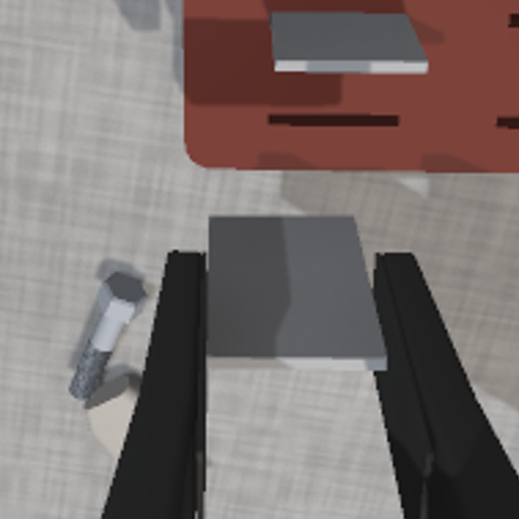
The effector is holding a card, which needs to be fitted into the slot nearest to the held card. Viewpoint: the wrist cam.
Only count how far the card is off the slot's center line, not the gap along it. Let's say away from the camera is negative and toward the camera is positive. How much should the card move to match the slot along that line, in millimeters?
+5 mm
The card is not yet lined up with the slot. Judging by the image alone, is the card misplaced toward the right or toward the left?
Toward the left
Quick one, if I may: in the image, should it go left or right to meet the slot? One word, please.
right
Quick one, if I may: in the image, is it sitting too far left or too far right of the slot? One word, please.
left
